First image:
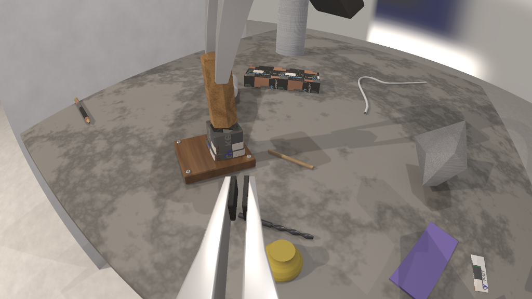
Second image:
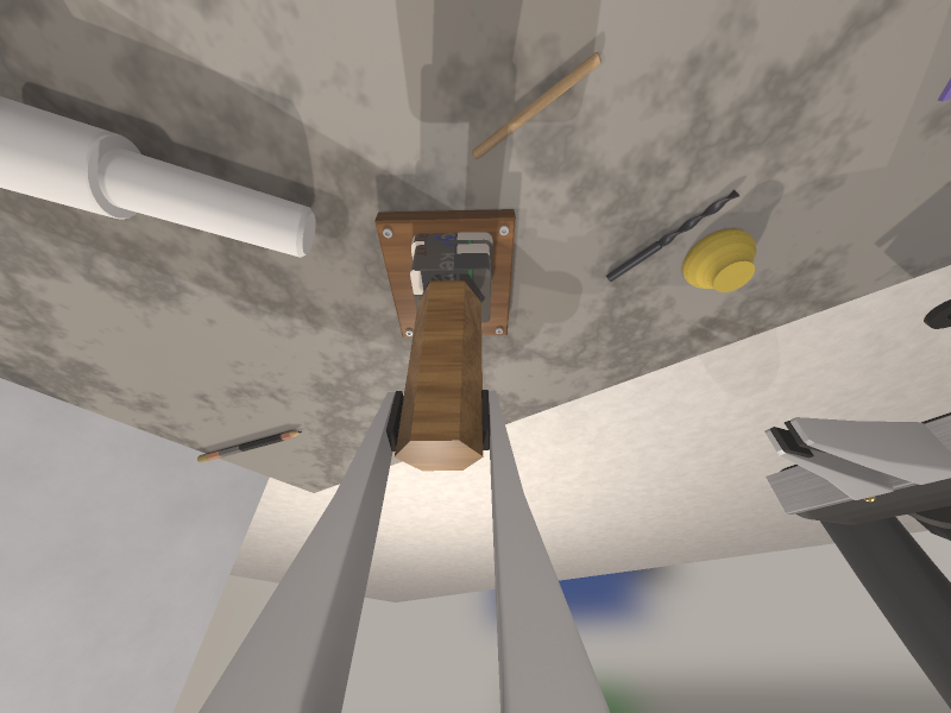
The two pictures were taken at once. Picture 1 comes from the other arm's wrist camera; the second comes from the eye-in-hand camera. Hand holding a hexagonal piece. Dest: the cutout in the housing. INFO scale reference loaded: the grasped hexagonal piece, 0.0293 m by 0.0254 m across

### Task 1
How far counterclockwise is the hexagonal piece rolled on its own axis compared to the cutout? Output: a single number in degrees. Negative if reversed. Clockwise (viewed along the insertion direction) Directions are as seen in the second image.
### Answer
0

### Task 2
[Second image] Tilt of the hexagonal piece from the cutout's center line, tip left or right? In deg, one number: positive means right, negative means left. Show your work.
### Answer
Tip at (449, 302)
50 mm back along its center line: (443, 395)
If it were straight, that would be at (444, 389)
The difference has a component of 0.8 px left
At about 2.74 px/mm, that's 0.8 / 2.74 = 0.3 mm
Its back end leans asin(0.3 / 50) = 0° that way
Final answer: 0

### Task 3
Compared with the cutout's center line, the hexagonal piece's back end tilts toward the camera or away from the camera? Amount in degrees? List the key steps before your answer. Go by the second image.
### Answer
Tip at (449, 302)
50 mm back along its center line: (443, 395)
If it were straight, that would be at (444, 389)
The difference has a component of 6.8 px away from the camera
At about 1.65 px/mm, that's 6.8 / 1.65 = 4.1 mm
Its back end leans asin(4.1 / 50) = 5° that way, so its tip points toward the camera
Final answer: Away, 5 deg

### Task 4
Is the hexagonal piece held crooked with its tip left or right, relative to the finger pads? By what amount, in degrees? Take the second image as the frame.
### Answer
Right, 1 deg
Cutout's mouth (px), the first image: (223, 125)
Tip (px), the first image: (224, 121)
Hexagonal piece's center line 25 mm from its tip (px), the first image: (221, 100)
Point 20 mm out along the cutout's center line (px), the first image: (223, 109)
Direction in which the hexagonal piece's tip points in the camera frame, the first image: [0.04, 0.79, 0.61]
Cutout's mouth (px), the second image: (452, 298)
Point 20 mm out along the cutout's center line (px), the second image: (450, 327)
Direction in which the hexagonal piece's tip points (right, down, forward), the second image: [0.00, -0.79, 0.62]
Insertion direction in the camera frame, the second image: [-0.01, -0.73, 0.68]
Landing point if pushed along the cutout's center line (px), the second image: (449, 297)
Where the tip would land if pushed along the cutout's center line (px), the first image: (224, 125)

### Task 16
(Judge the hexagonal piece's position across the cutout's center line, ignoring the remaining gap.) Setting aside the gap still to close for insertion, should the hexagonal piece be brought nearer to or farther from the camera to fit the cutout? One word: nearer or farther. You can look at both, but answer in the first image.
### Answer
nearer

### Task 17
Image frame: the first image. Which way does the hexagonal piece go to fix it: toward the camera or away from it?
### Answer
Toward the camera, 1.3 mm.
